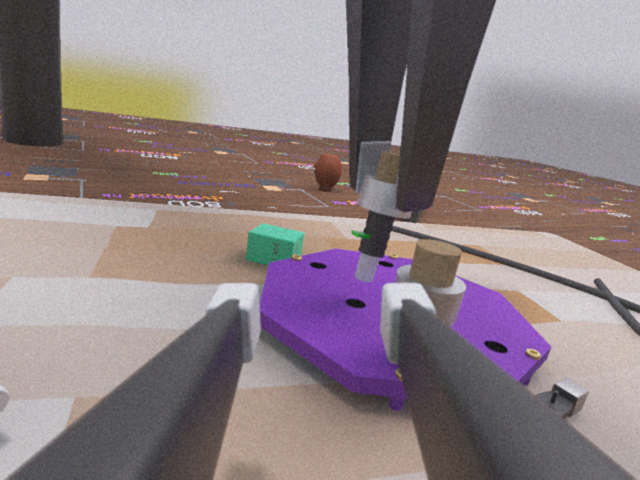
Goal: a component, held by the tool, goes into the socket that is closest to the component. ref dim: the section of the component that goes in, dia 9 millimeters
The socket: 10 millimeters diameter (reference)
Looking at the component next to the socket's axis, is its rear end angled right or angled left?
Right

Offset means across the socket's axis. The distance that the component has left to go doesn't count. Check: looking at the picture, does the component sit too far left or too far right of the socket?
Too far right

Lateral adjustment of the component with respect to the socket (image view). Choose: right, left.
Left

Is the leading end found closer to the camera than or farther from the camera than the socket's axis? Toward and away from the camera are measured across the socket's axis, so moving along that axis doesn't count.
Farther

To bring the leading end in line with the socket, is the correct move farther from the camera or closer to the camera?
Closer

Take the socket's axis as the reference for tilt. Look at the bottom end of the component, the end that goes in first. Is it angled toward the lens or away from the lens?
toward

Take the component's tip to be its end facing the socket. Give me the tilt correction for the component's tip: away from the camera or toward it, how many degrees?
Away from the camera, 5°

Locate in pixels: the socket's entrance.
[355, 303]

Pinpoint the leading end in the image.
[363, 278]

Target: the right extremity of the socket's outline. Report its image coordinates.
[366, 305]

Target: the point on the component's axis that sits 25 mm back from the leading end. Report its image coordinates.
[378, 228]

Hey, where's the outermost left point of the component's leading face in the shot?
[355, 276]

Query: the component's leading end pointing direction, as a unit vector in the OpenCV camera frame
[-0.24, 0.94, 0.26]

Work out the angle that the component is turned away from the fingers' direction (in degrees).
12

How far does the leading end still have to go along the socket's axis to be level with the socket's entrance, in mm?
11 mm

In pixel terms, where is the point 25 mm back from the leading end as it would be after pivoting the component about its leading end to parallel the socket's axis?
[373, 228]
